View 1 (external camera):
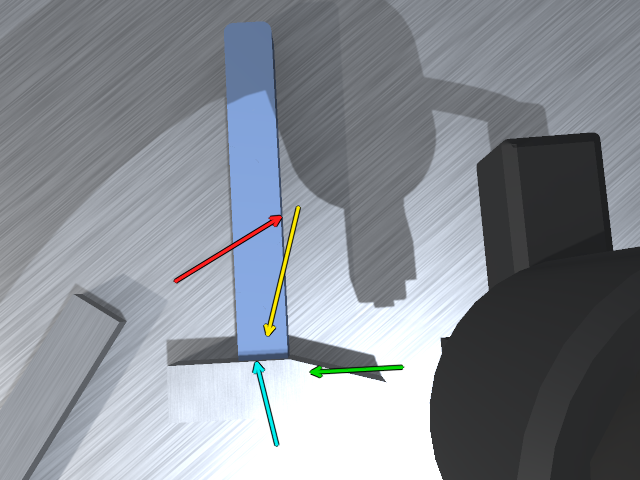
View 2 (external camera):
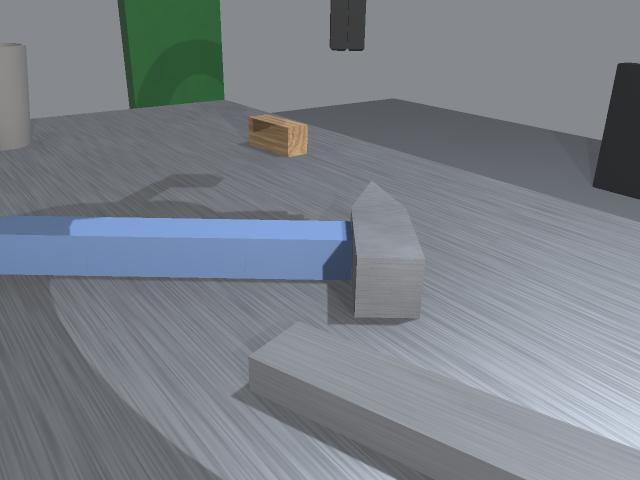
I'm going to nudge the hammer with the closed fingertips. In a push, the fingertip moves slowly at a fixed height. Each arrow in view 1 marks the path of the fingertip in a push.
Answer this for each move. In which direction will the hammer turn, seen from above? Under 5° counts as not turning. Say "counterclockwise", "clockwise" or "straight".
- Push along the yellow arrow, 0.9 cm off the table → counterclockwise
